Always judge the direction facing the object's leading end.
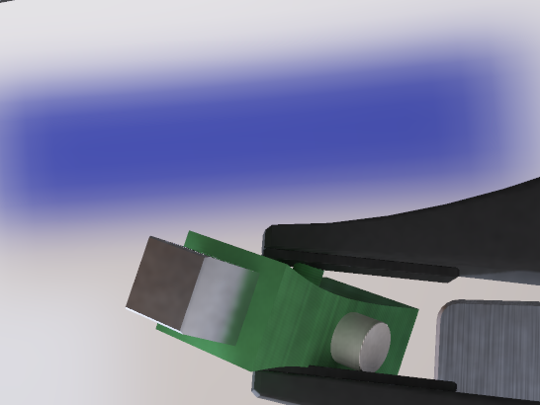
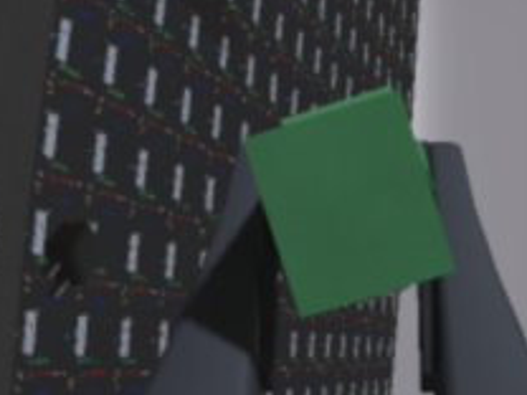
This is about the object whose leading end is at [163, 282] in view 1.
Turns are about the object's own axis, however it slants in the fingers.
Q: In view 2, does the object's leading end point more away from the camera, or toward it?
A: away
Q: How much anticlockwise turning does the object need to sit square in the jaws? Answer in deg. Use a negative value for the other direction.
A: 18
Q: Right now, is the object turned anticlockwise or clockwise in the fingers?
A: clockwise
